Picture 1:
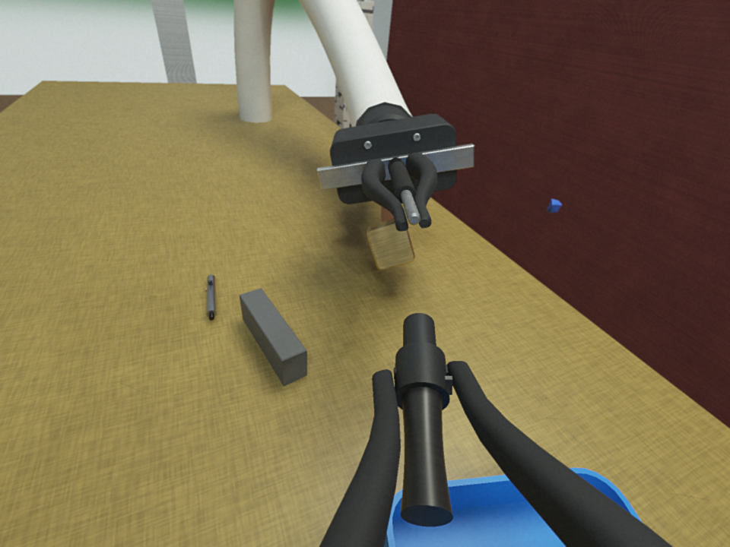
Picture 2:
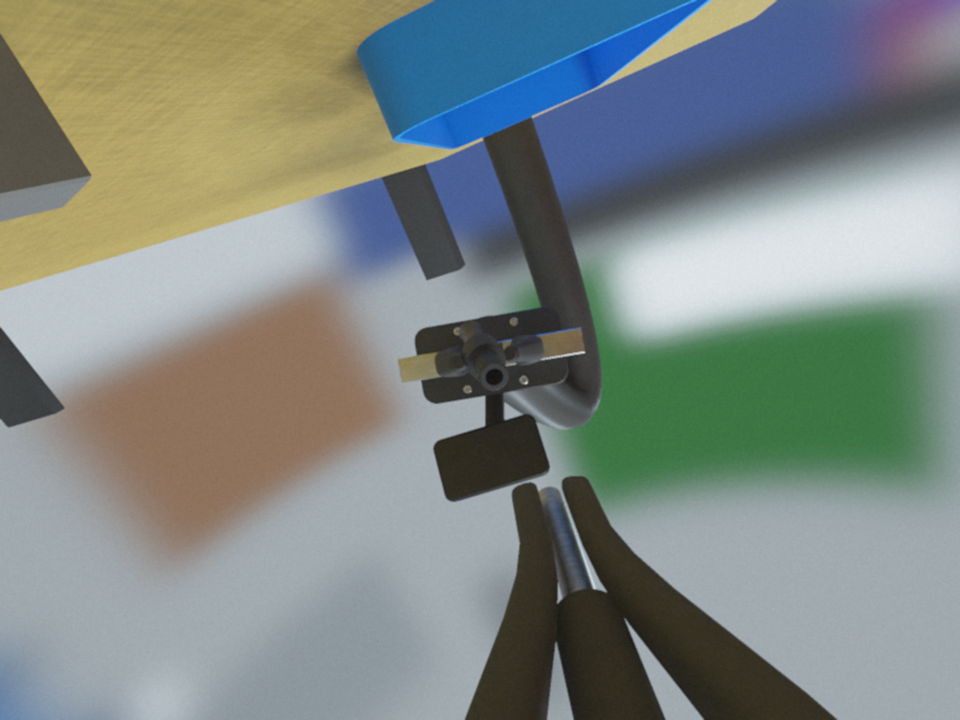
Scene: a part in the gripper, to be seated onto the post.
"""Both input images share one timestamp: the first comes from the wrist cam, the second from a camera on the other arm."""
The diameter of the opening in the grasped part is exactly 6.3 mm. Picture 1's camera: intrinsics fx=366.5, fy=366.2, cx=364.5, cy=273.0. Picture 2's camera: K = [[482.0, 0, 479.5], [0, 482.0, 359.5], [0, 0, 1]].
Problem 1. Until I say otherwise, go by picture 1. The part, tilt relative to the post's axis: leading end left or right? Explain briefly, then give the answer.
Leading end at [418, 323]
50 mm back along its center line: [425, 483]
If it were straight, that would be at [452, 472]
The difference has a component of 29.8 px left
At about 4.62 px/mm, that's 29.8 / 4.62 = 6.5 mm
Its tail end leans asin(6.5 / 50) = 7° that way, so its leading end points right
Final answer: Right

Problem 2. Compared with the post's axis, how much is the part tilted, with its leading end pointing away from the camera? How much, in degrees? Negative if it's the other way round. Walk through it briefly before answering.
If it were straight, the part would be seen about 40° from end-on
It's seen about 44° from end-on
Its tail end leans 44 - 40 = 4° away from the camera, so its leading end points towards the camera
Final answer: -4

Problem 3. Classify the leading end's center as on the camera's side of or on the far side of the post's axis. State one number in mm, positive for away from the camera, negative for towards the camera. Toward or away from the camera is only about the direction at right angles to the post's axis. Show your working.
Leading end at [418, 323], post at [414, 220]
Gap along the axis ≈ 60.1 mm
Pushed straight on, it lands at [400, 242]
Its miss has a component of 18.1 px away from the camera
Scale that way ≈ 1.96 px/mm
Offset = 18.1 / 1.96 = 9.2 mm
Final answer: +9.2
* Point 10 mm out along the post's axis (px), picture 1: [417, 229]
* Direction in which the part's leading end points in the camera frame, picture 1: [0.09, -0.59, 0.80]
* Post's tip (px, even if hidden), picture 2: [548, 495]
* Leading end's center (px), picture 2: [494, 377]
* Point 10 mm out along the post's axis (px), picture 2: [541, 473]
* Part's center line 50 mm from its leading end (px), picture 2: [472, 336]
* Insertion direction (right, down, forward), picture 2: [0.03, 0.27, -0.96]
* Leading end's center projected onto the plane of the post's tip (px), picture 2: [510, 459]

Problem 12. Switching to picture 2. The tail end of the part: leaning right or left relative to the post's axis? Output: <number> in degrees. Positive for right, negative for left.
-6
